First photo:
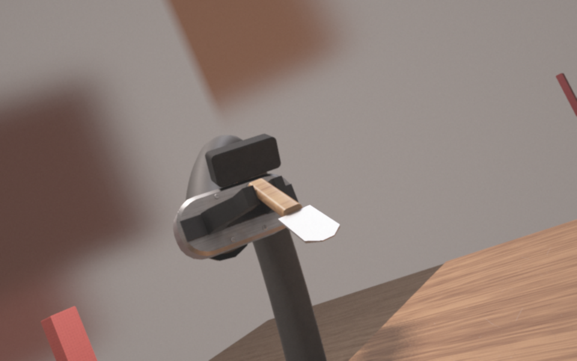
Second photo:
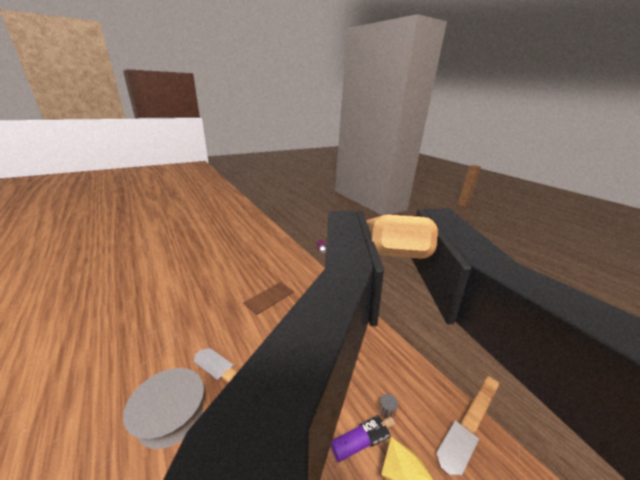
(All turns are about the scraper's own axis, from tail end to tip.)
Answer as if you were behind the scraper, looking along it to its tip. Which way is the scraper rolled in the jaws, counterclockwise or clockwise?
Clockwise
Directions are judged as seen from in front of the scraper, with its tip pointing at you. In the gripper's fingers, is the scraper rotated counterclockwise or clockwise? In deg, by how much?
Counterclockwise, 6°
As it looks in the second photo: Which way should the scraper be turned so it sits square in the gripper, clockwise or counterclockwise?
Counterclockwise
